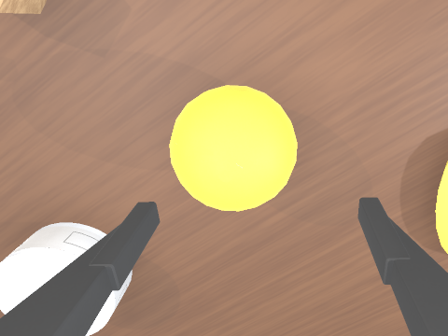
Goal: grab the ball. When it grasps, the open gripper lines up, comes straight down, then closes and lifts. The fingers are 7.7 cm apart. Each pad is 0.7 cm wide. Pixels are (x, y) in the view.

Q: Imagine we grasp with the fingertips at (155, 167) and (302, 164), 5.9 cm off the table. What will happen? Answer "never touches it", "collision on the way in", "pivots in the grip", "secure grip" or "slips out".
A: slips out
